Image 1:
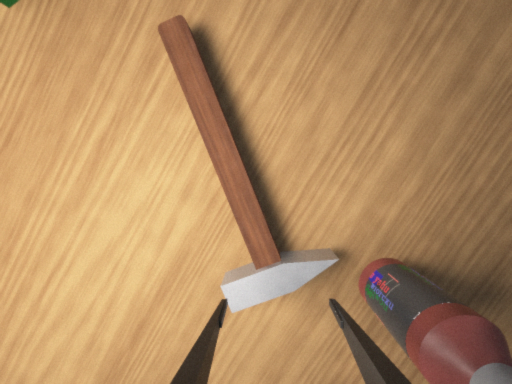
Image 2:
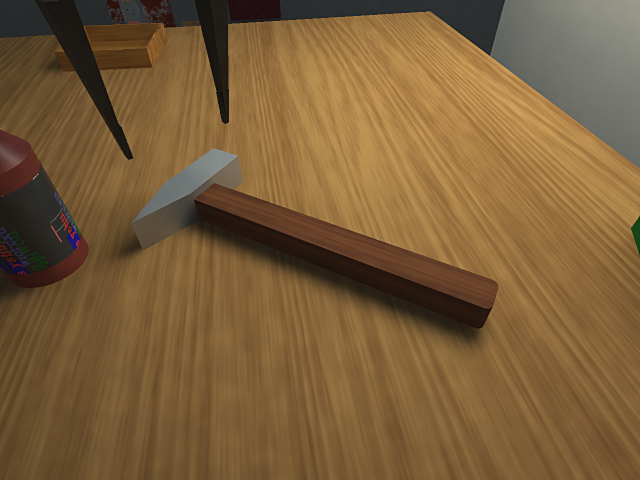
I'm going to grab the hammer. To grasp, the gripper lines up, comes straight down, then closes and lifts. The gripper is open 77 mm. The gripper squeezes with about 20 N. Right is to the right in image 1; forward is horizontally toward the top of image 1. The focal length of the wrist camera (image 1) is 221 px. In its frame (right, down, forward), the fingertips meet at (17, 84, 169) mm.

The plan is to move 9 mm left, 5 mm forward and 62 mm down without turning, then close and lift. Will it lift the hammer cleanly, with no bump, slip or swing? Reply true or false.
false

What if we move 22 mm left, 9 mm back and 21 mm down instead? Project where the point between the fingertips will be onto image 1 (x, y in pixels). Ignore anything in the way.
(250, 296)

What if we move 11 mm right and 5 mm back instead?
(292, 308)
